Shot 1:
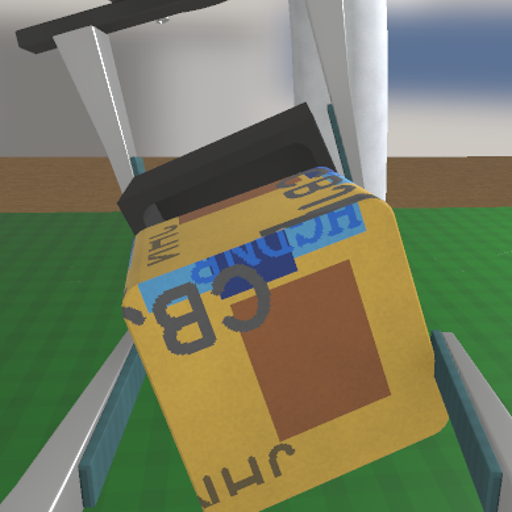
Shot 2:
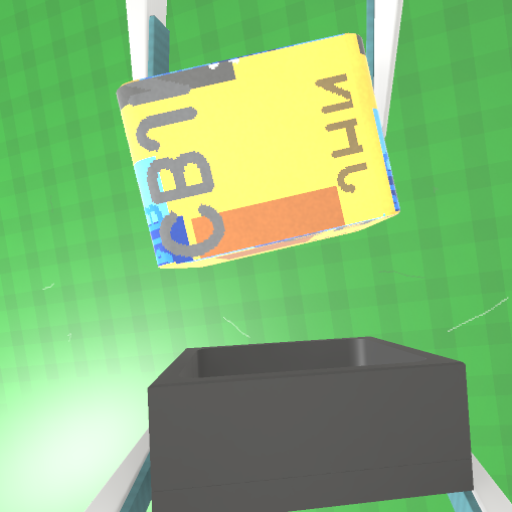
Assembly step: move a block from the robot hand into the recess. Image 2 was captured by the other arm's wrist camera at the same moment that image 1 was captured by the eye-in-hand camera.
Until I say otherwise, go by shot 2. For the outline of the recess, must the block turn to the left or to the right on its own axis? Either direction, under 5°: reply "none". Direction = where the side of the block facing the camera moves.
right
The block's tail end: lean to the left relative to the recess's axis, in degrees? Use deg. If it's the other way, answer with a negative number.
+10
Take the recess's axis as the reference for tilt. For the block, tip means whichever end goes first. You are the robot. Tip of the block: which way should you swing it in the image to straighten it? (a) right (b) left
b
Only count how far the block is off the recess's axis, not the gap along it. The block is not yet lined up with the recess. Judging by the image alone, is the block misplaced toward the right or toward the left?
Toward the left
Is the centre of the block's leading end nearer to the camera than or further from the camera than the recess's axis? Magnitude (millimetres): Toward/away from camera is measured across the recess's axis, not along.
nearer, 1.3 mm
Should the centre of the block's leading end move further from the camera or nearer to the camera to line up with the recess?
further
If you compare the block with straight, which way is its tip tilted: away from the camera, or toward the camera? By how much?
Away from the camera, 4 degrees
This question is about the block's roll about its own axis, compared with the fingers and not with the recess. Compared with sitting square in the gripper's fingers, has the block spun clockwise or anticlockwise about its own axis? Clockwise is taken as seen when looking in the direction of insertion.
anticlockwise
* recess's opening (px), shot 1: (258, 251)
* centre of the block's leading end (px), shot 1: (265, 292)
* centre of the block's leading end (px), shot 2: (280, 245)
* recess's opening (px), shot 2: (292, 353)
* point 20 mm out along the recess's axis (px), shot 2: (288, 272)
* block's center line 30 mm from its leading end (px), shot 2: (252, 125)
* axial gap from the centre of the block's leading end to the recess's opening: 26.7 mm
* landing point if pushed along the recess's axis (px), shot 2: (286, 354)
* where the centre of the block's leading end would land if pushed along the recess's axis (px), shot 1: (262, 245)
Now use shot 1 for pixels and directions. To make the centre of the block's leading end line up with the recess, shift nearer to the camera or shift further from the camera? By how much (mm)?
further, 1.7 mm
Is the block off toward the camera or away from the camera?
toward the camera
